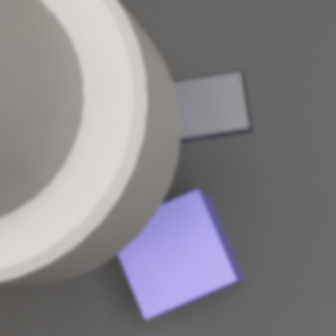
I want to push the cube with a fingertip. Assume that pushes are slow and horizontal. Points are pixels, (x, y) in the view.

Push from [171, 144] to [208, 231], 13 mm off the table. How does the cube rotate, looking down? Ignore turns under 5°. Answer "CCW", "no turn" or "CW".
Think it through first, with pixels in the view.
In the view, it goes mostly down.
The center of mass is at [178, 255].
The push's line passes right of the center of mass.
Pushing down, right of the center of mass, turns it clockwise.
Answer: CW
